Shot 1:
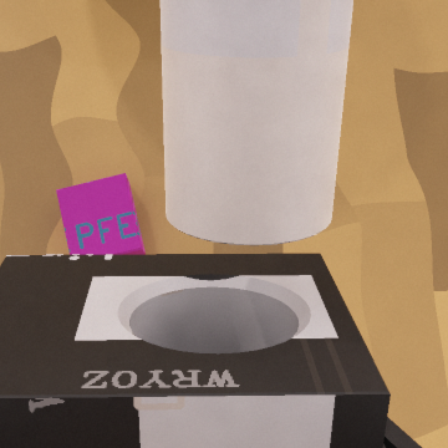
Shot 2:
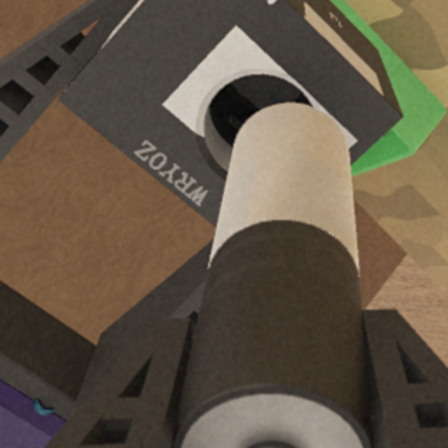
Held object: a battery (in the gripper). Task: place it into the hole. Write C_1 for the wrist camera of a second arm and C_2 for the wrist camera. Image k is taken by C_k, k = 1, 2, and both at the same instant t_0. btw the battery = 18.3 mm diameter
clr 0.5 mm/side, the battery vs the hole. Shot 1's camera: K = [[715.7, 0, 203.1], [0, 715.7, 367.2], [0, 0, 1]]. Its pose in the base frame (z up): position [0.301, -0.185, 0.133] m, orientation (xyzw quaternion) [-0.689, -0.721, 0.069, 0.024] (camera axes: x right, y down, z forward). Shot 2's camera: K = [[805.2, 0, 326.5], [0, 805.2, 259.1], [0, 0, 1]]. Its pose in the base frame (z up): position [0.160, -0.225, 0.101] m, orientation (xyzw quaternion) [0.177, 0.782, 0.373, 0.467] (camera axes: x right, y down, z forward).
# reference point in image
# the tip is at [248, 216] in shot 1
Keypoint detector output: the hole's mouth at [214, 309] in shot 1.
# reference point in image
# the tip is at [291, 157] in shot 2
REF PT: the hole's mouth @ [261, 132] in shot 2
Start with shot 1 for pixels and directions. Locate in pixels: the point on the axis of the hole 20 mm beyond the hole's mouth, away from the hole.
[216, 126]
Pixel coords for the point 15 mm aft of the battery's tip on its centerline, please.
[253, 72]
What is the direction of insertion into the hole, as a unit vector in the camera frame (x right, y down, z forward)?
[0.00, 0.88, 0.48]
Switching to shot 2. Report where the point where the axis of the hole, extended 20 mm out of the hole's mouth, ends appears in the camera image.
[258, 182]
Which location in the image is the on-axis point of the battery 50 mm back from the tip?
[279, 358]
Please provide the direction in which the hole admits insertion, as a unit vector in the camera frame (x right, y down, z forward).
[-0.05, -0.50, 0.86]
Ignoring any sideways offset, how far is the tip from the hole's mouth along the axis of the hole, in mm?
9.8 mm
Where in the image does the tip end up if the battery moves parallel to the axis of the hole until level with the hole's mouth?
[290, 134]
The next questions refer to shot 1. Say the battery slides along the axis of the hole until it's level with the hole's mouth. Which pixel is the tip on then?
[245, 297]
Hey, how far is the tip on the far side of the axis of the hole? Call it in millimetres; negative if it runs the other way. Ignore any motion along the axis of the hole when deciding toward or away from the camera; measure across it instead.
3.4
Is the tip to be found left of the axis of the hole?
no
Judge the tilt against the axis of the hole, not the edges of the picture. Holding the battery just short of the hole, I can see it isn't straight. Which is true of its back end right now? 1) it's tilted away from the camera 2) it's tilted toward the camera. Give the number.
2
